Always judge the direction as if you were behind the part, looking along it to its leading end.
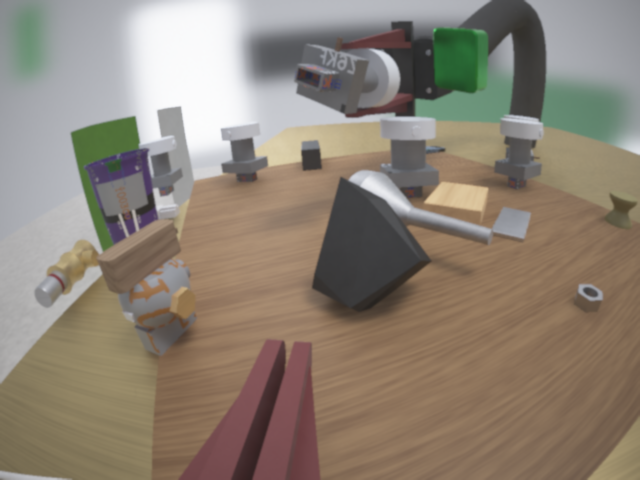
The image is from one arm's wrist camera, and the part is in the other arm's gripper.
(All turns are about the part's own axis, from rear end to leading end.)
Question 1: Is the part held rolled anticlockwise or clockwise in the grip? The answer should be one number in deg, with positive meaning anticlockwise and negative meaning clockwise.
16
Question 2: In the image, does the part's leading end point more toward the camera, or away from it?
Toward
